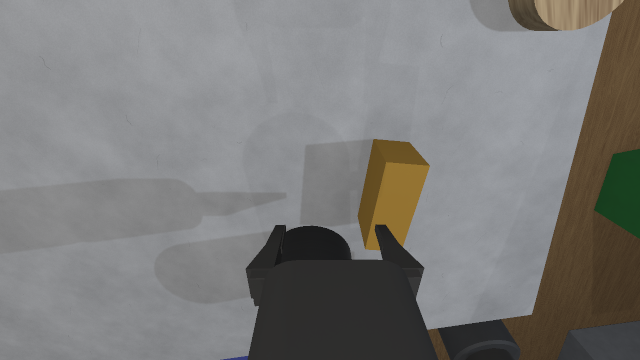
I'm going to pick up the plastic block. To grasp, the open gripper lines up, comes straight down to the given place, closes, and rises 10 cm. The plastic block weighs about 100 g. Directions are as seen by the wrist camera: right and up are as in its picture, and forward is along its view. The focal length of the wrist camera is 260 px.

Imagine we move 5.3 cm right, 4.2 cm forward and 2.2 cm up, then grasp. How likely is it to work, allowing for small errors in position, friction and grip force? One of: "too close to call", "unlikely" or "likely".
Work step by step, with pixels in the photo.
Open fingertips: (352, 194) and (424, 194)
Their height above the table: 1.4 cm
Way in: clear.
The fingers overlap it by 3.2 cm from their tips.
Width at the pads: 3.0 cm
Once gripped, the pads press on it head-on.
Weight: about 100 g
Center of mass: (387, 195), 0.5 cm horizontally from the middle of where it's gripped
The pads can hold that.
Answer: likely

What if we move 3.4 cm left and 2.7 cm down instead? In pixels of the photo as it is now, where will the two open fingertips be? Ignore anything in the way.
(238, 265) and (328, 265)

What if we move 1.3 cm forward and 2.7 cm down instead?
(288, 259) and (371, 259)

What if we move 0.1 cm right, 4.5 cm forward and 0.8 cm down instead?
(294, 227) and (365, 227)

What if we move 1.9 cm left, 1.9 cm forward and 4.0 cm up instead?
(265, 172) and (346, 172)

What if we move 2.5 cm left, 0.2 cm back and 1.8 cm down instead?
(249, 253) and (340, 253)

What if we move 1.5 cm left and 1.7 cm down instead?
(264, 250) and (354, 250)

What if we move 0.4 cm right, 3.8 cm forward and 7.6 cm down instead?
(296, 307) and (370, 307)
